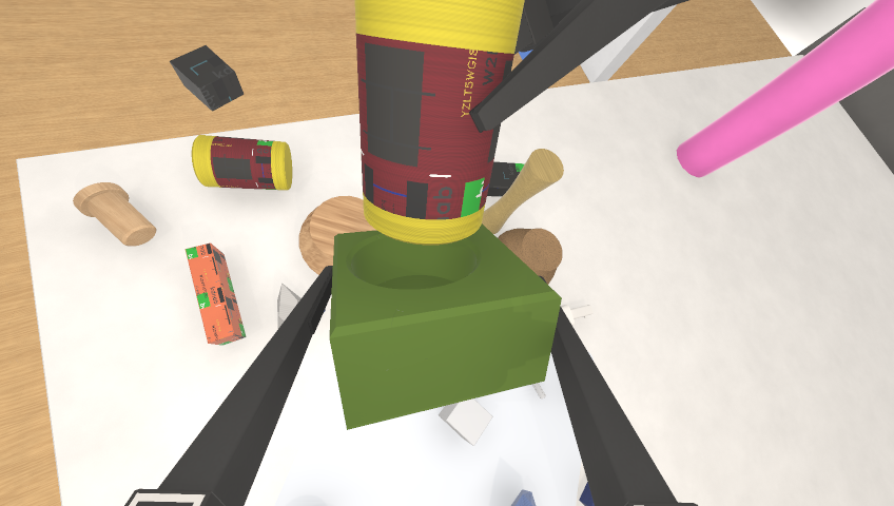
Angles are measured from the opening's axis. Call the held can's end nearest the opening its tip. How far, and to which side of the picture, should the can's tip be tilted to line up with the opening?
5° to the right
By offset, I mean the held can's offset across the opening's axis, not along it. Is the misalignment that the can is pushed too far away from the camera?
Yes
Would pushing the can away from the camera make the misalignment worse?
Yes
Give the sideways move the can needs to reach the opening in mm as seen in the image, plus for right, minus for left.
-4.6 mm
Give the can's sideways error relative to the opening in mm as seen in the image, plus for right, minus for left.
+4.6 mm
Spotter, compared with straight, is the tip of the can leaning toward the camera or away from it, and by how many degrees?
Away from the camera, 8°
